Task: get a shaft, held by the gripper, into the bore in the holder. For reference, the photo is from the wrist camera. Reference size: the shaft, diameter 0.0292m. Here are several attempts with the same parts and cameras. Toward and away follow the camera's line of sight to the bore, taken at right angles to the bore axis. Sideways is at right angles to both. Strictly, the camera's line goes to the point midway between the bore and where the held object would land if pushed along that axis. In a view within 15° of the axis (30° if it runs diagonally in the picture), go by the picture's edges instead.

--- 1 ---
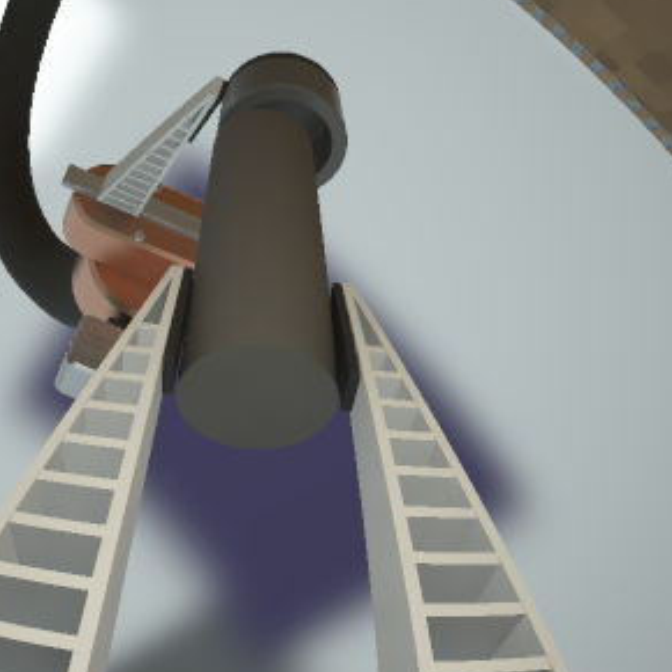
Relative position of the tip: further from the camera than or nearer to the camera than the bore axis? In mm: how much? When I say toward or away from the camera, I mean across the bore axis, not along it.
0 mm

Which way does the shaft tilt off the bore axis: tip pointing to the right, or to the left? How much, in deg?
left, 1°

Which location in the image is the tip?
(262, 153)

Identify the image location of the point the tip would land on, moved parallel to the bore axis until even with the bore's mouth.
(263, 142)

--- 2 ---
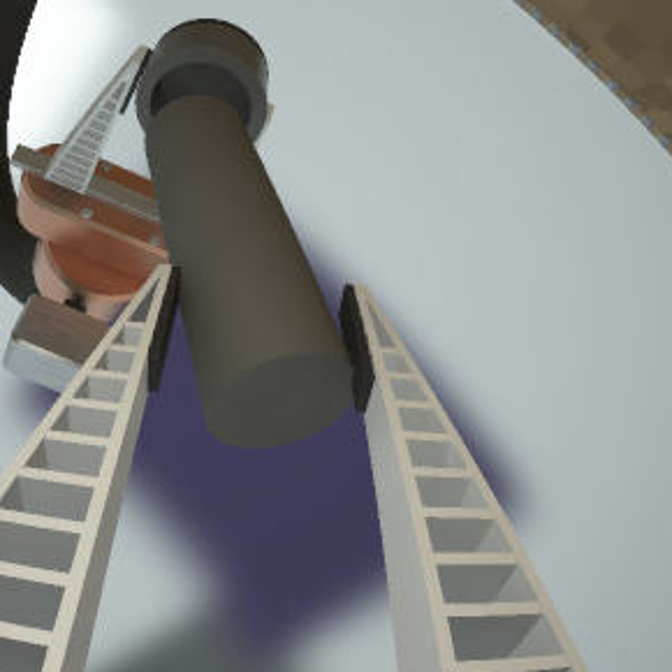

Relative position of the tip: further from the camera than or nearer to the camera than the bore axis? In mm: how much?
further, 4 mm

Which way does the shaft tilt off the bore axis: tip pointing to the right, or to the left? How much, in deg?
left, 16°

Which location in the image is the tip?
(194, 139)

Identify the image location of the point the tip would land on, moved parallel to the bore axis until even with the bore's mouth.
(198, 121)

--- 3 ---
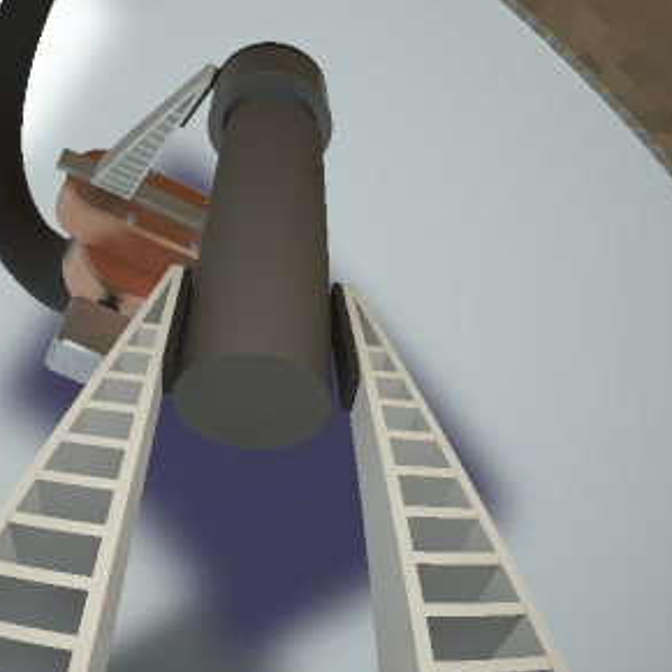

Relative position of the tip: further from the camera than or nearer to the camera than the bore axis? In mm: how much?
nearer, 5 mm

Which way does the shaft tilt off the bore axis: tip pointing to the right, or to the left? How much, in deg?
right, 1°

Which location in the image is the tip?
(272, 143)

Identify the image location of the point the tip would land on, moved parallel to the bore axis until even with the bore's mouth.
(272, 115)

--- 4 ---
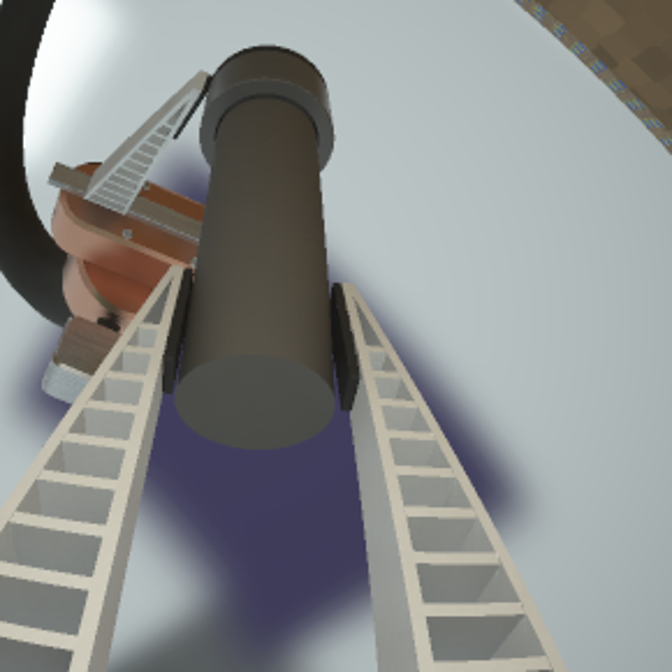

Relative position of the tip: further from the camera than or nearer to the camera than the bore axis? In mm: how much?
0 mm

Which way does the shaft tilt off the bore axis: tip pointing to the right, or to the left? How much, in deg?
0°

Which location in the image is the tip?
(266, 143)

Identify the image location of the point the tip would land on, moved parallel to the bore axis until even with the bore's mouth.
(266, 140)

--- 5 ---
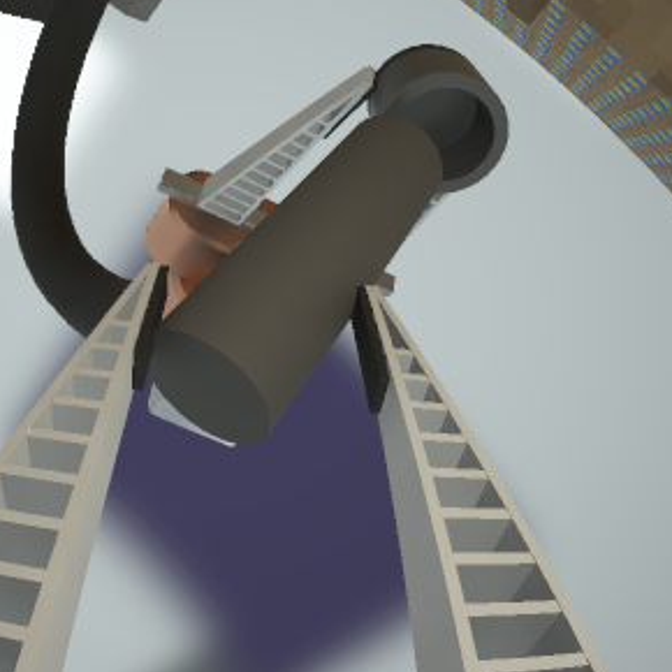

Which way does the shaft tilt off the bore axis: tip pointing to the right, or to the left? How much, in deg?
right, 28°

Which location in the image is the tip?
(393, 162)

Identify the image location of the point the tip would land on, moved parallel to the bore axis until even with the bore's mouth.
(389, 150)

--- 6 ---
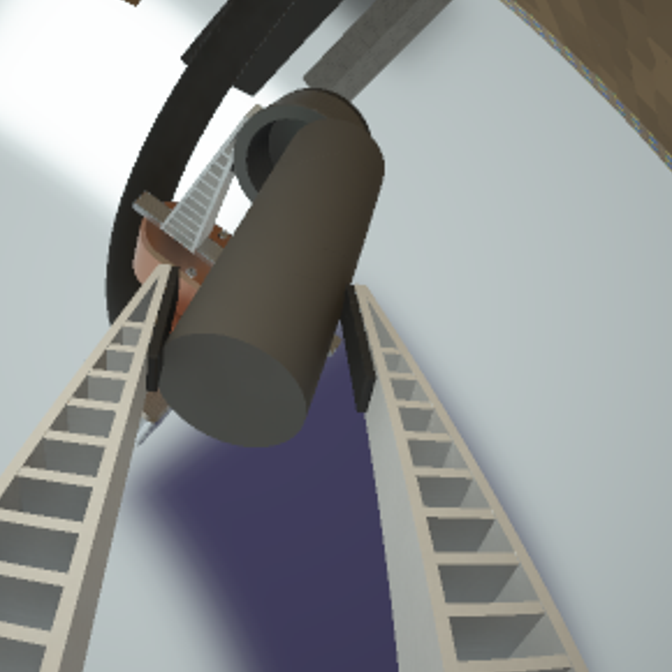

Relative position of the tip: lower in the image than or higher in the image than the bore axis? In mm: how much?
higher, 5 mm

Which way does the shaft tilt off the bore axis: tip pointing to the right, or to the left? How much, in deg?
left, 4°

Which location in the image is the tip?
(335, 164)

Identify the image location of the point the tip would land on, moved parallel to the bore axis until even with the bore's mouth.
(338, 160)

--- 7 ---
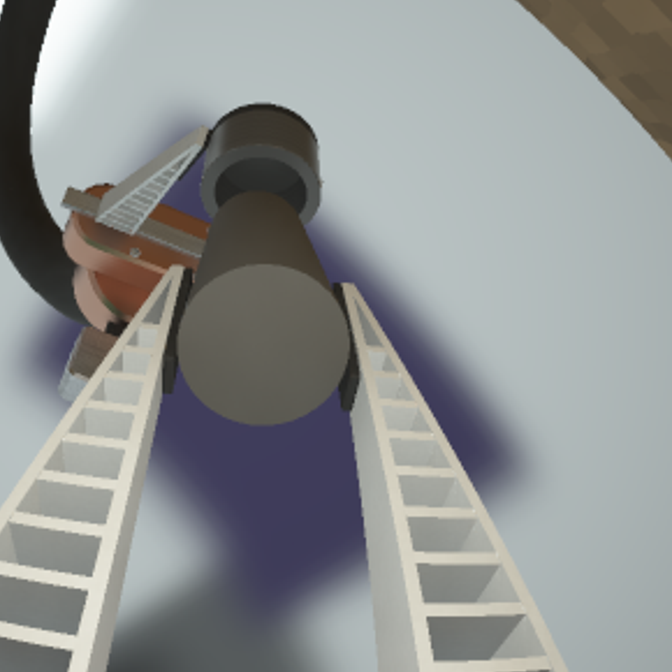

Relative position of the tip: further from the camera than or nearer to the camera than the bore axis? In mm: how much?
further, 2 mm

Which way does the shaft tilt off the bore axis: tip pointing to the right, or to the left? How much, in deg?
left, 1°

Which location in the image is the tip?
(256, 237)

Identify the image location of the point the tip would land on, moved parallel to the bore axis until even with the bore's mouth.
(258, 200)

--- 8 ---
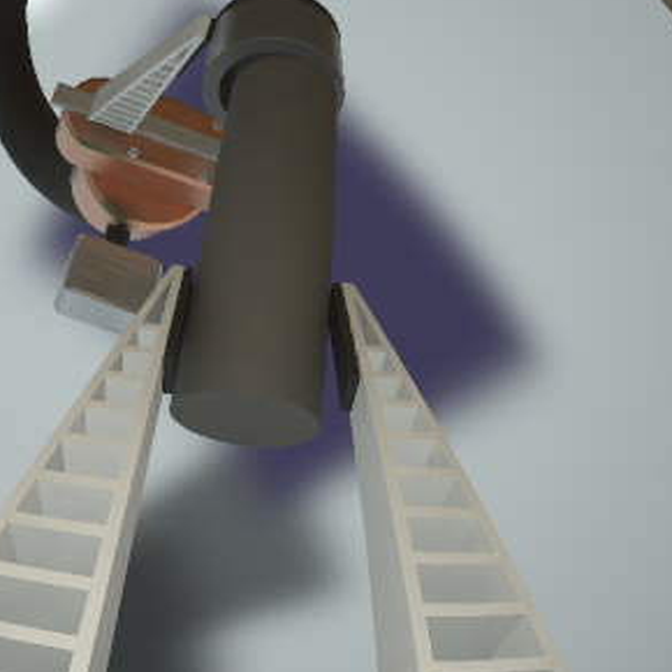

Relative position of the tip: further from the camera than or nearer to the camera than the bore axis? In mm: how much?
nearer, 1 mm

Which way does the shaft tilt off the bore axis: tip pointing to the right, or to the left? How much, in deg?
right, 3°

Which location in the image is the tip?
(284, 98)

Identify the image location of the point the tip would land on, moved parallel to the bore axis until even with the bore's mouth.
(284, 93)
